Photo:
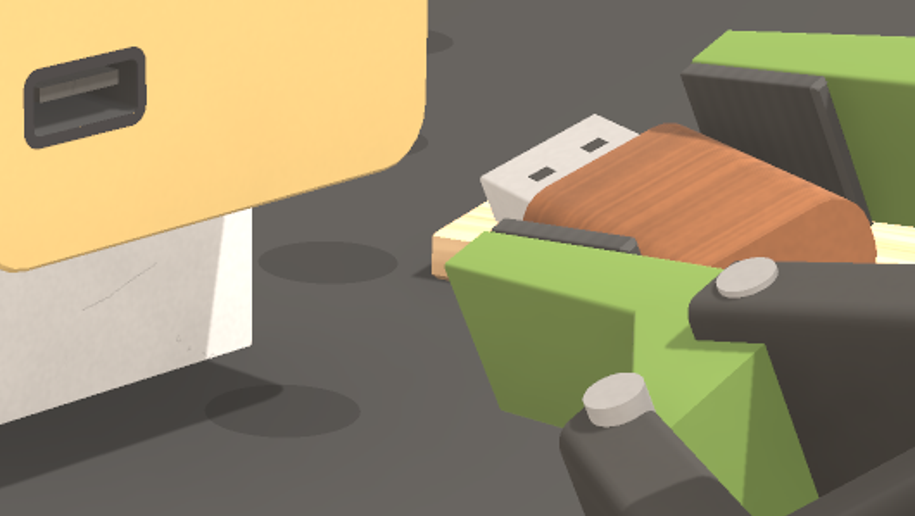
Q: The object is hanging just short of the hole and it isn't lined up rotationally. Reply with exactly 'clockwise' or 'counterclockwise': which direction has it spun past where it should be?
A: counterclockwise
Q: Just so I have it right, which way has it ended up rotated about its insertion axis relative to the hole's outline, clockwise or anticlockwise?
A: Anticlockwise
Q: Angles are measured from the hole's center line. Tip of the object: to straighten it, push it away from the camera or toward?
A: Toward
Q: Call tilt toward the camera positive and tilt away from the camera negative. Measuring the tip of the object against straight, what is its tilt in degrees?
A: -20.4°
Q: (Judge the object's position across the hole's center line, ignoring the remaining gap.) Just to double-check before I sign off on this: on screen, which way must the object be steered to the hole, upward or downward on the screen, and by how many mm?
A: Downward, 5 mm
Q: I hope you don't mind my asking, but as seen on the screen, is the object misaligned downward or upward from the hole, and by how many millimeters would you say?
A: Upward, 5 mm
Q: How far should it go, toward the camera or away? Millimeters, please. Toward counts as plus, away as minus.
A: +9 mm
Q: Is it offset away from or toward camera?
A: Away
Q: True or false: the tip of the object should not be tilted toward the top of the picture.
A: True
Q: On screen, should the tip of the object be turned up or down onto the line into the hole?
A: down
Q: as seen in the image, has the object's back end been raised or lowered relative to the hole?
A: it's been lowered.
